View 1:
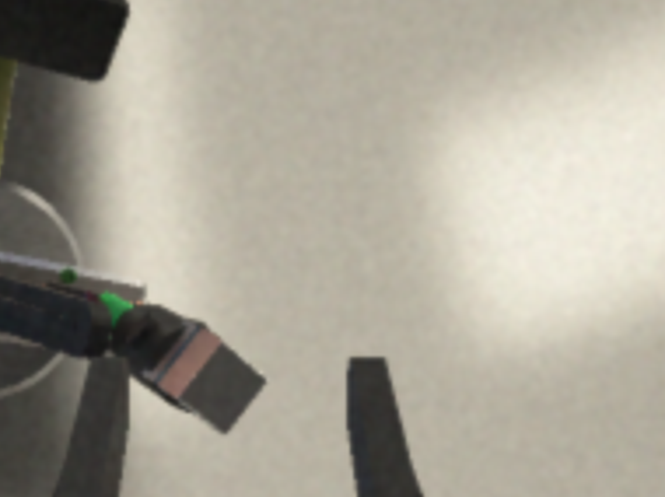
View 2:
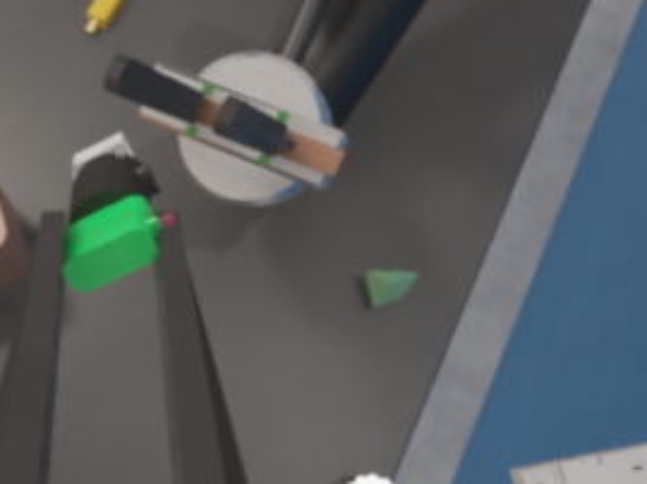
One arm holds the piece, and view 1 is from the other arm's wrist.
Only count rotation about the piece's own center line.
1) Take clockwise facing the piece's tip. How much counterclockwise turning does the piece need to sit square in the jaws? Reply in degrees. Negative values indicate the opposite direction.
28
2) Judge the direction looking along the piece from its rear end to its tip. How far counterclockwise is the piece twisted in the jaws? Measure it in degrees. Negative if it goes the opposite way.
28
